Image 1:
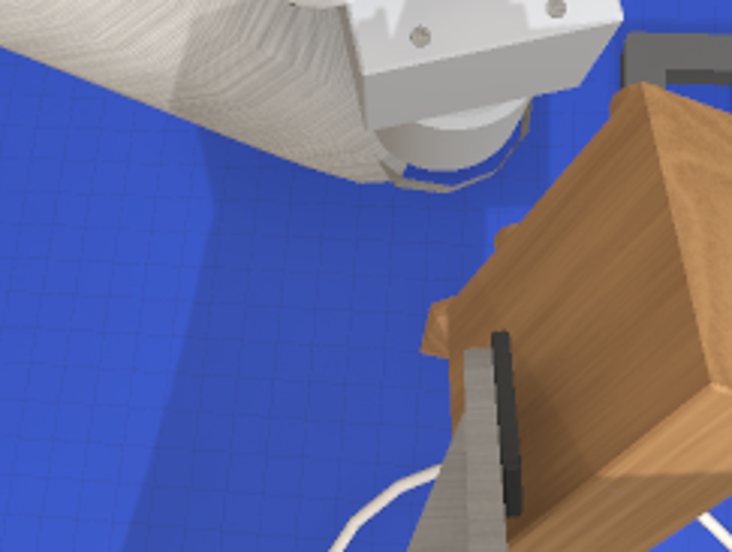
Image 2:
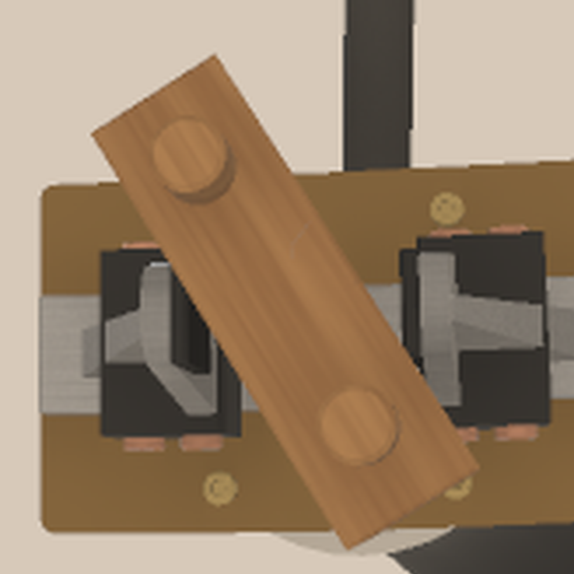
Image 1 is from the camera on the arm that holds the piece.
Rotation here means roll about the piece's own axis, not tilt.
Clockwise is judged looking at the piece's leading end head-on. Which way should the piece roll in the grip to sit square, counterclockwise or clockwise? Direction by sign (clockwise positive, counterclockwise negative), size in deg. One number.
+31
